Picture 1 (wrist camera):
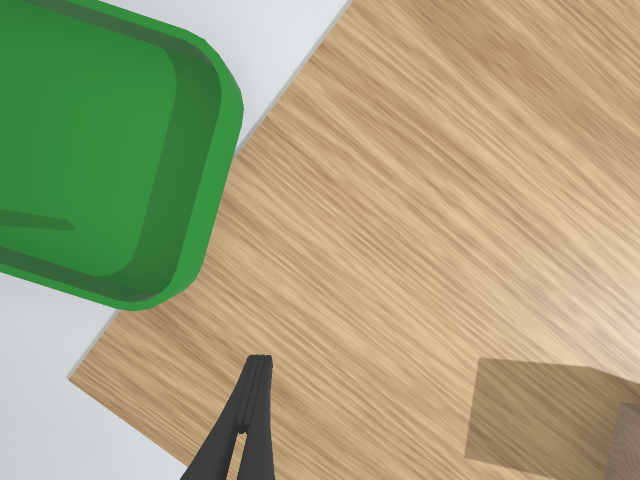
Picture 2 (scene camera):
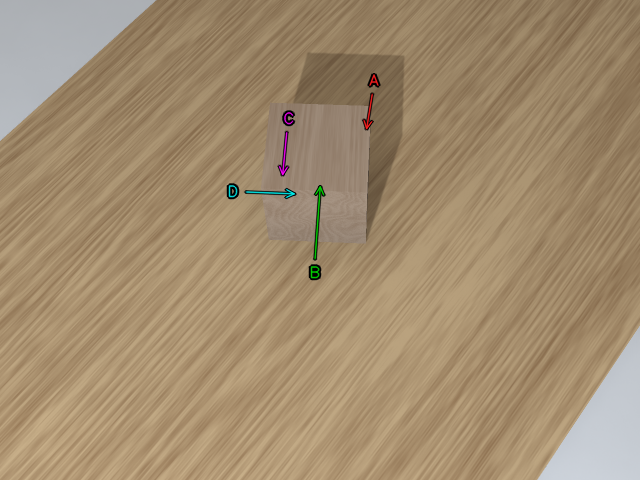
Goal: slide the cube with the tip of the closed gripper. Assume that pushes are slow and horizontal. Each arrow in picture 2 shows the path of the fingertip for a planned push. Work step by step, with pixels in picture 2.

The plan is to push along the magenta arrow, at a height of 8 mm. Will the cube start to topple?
Center of mass: (318, 174)
Path: (286, 132) to (282, 174)
The push is 8 mm up, and the edge of the base is 37 mm past the center of mass.
Tipping takes table friction over about 4.6, and most tables have less.
Answer: No.
